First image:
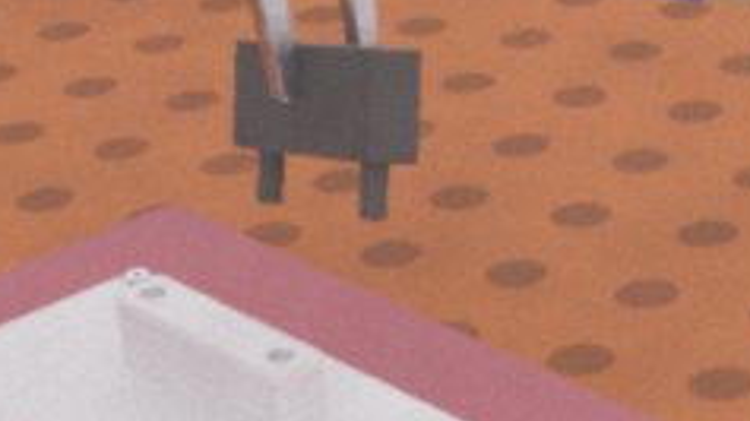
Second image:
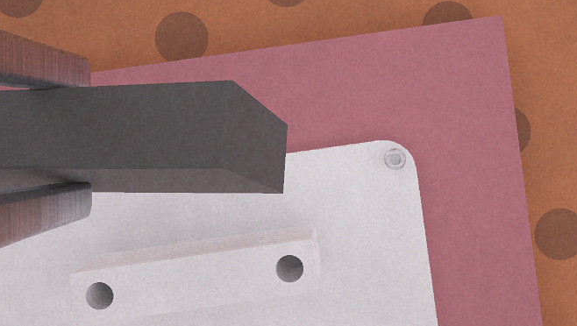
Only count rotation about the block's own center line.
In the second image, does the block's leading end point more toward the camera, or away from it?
Away
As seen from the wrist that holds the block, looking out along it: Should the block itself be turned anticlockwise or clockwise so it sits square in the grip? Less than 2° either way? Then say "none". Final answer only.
none
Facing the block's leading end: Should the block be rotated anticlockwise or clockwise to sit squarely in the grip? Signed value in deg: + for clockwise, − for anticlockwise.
0
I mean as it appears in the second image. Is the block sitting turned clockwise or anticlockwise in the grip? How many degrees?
0°
